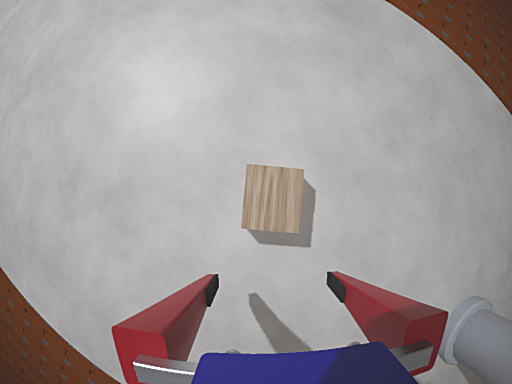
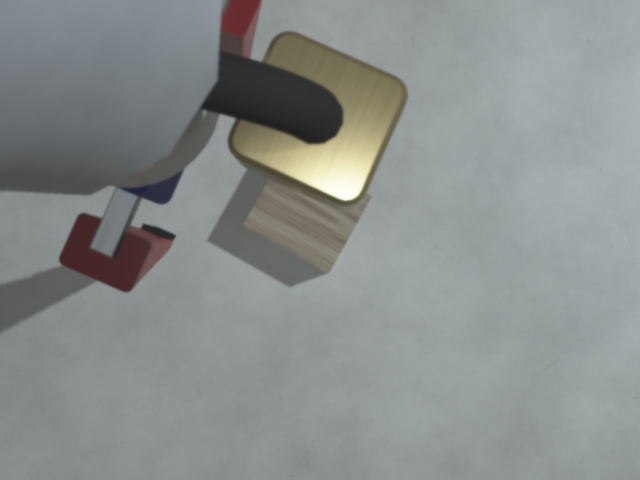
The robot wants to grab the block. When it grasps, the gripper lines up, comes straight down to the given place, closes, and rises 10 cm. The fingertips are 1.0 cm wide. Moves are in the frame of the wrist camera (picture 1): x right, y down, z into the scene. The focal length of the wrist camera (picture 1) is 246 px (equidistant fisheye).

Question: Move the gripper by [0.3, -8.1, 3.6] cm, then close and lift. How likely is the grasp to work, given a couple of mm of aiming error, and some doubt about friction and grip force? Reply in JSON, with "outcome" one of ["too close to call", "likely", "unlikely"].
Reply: {"outcome": "unlikely"}
